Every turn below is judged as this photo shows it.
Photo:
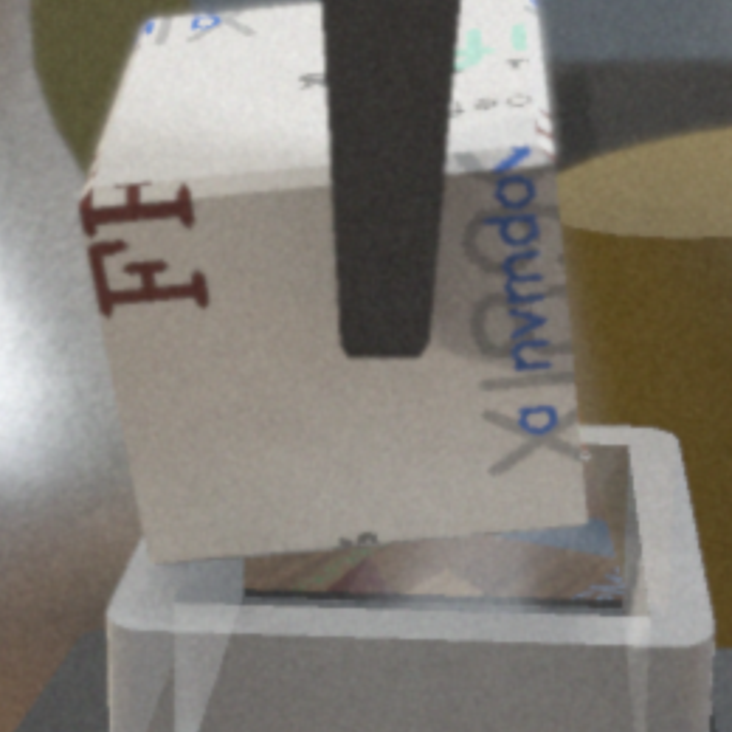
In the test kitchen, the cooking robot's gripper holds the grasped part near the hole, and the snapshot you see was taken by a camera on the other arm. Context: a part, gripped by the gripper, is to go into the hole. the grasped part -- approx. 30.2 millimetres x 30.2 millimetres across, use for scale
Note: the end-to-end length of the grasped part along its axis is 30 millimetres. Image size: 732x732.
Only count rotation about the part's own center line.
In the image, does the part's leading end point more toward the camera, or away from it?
Away
